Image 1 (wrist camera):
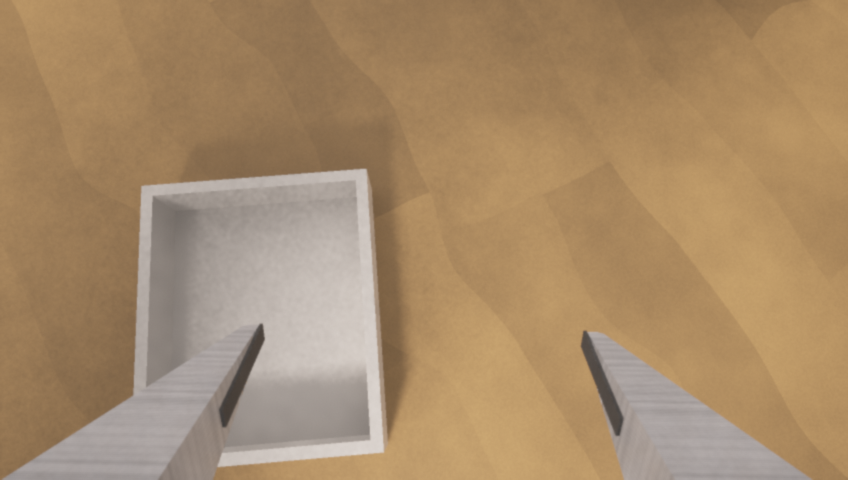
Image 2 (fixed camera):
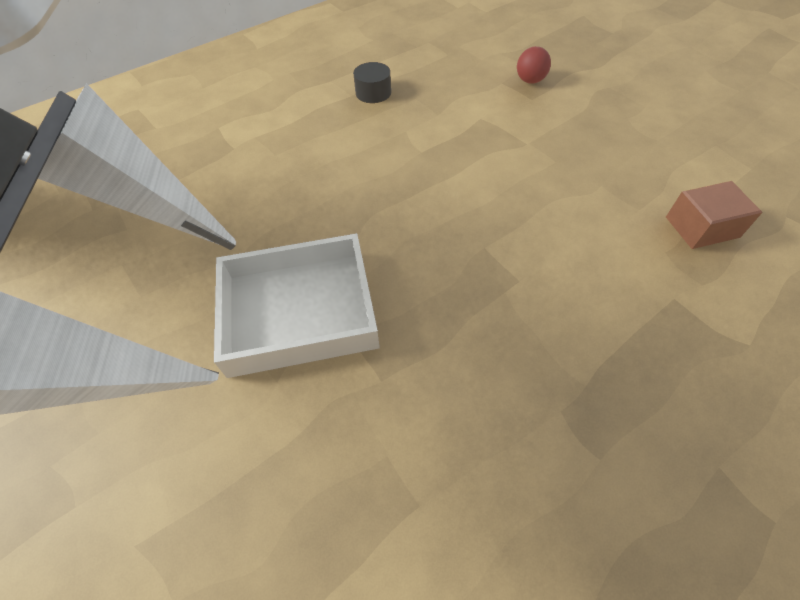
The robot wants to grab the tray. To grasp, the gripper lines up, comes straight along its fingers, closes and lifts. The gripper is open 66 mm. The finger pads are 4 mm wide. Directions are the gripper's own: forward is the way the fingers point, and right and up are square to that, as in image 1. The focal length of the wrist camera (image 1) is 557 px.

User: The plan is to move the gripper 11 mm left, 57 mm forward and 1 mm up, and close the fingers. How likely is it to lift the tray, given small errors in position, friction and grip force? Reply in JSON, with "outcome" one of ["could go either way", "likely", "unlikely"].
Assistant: {"outcome": "unlikely"}

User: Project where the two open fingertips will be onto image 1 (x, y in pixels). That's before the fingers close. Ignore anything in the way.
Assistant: [278, 215] and [499, 219]

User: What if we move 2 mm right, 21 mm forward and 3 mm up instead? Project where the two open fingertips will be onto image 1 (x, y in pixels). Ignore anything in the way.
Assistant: [295, 270] and [570, 276]

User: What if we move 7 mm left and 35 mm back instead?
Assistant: [154, 467] and [590, 477]

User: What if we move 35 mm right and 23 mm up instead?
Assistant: [437, 234] and [786, 241]

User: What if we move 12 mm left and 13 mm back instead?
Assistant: [179, 371] and [531, 378]
